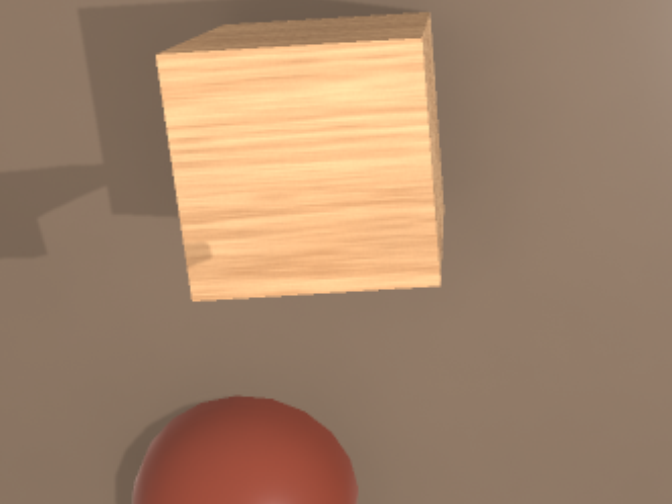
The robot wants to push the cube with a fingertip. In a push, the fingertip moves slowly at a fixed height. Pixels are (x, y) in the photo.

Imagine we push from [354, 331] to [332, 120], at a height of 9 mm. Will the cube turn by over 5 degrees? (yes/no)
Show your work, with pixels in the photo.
In the photo, it goes mostly up.
The center of mass is at [322, 143]. Projected to the push's height, it's at [332, 125].
The push's line passes through the center of mass.
Pushing up, through the center of mass, slides it with almost no turn.
Answer: no
